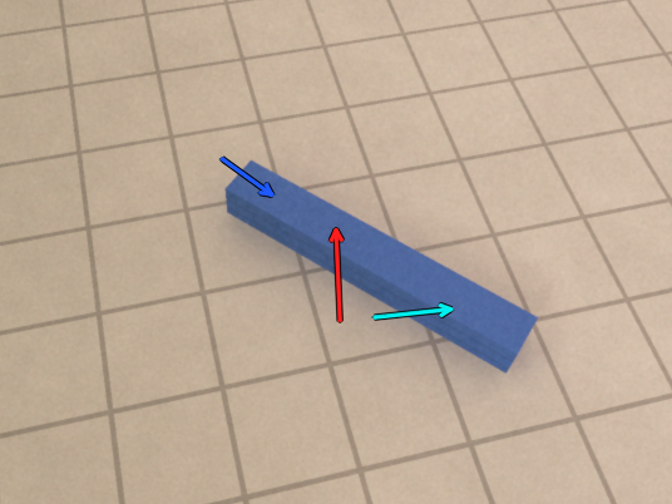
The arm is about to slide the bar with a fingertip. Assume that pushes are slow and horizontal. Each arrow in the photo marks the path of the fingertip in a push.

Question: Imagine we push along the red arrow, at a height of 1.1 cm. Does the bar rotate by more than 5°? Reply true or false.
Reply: true
